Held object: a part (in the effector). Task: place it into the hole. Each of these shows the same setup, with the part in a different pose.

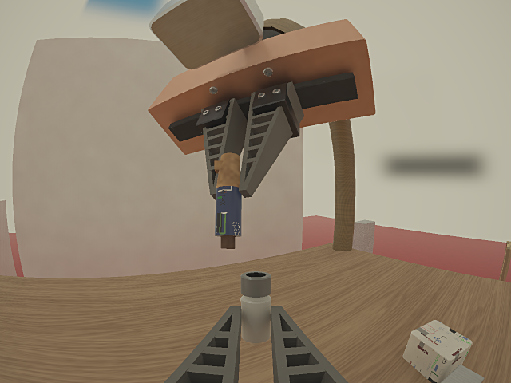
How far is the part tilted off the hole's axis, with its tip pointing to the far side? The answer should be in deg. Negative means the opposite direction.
-10
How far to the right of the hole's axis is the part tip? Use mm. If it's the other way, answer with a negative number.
-9.5
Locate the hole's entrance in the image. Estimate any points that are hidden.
(256,274)
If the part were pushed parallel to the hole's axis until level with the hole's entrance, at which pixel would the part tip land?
(228,262)
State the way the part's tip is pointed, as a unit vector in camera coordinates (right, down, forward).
[0.01, 0.95, -0.30]

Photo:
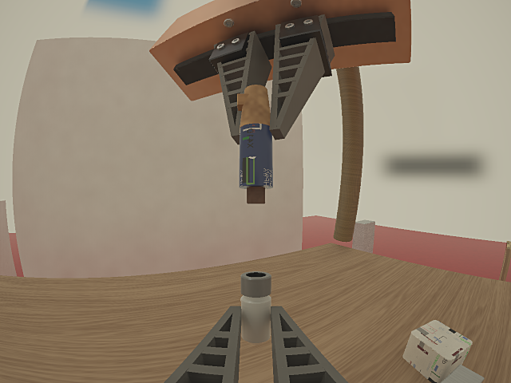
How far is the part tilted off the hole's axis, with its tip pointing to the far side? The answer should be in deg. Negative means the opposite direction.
0
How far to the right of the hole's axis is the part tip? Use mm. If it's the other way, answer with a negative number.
0.0
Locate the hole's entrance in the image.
(256,274)
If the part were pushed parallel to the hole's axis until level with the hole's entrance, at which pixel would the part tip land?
(256,274)
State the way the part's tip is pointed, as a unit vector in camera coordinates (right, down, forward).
[0.00, 0.99, -0.12]

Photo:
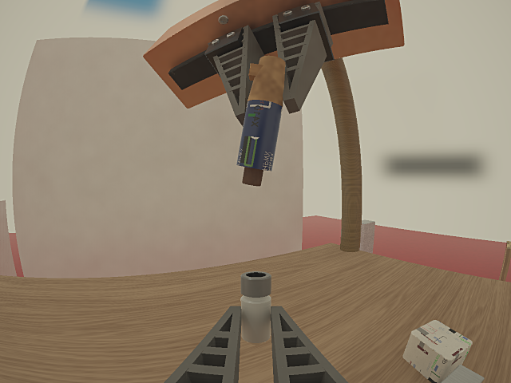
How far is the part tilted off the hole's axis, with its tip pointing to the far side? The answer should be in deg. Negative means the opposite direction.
+13
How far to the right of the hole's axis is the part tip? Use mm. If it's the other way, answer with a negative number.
-1.4
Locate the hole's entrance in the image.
(256,274)
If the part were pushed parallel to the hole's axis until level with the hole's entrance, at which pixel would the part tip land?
(251,277)
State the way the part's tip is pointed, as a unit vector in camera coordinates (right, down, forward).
[-0.17, 0.98, 0.10]

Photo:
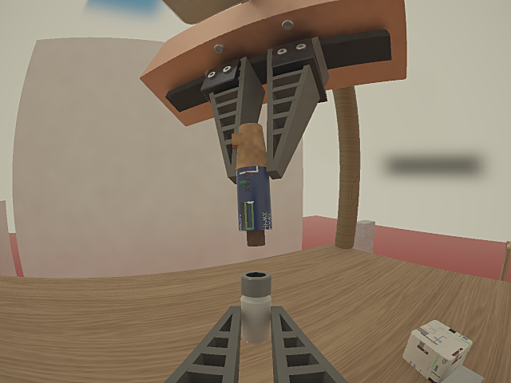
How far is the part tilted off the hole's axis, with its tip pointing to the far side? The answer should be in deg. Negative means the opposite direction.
-2
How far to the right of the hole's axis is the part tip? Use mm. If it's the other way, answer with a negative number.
+0.1
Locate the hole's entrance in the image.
(256,274)
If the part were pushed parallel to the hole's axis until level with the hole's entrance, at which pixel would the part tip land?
(256,273)
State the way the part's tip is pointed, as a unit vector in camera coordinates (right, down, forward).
[0.05, 0.99, -0.15]

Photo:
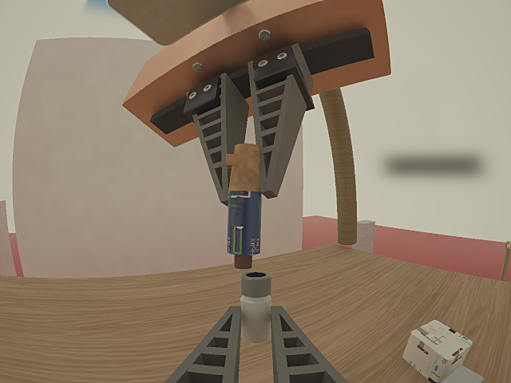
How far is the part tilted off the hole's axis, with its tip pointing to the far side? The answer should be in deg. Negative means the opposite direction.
+1
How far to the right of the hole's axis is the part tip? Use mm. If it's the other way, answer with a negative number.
-4.0
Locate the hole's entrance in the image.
(256,274)
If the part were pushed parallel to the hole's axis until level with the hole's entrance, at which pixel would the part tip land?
(243,273)
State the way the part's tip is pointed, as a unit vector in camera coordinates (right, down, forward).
[-0.03, 0.99, -0.10]

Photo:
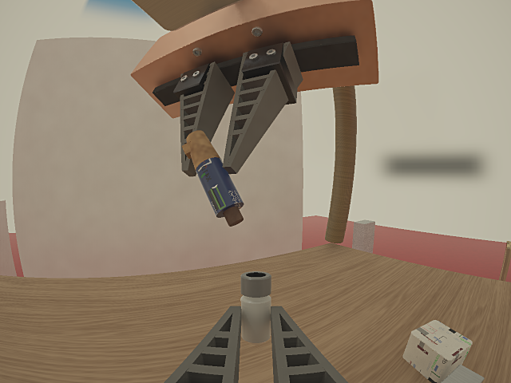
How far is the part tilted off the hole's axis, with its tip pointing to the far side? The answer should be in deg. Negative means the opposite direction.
-15
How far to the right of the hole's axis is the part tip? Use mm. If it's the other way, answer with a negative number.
-6.2
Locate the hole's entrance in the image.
(256,274)
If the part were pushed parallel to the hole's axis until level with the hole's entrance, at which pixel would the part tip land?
(236,268)
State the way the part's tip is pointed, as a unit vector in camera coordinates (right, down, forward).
[0.46, 0.83, -0.31]

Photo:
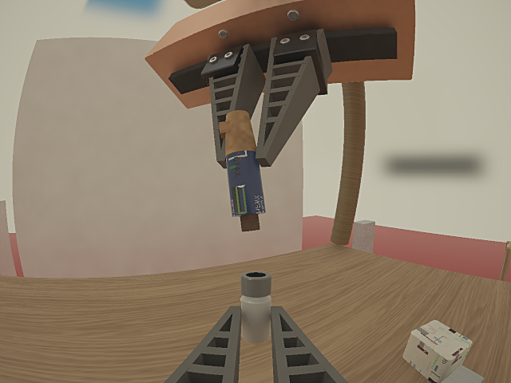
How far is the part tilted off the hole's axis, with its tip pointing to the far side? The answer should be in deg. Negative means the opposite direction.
-3
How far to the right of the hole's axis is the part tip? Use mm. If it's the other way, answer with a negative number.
-1.5
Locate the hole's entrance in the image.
(256,274)
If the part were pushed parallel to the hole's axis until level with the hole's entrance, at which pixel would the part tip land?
(251,274)
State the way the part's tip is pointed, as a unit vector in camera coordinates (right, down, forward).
[0.13, 0.98, -0.18]
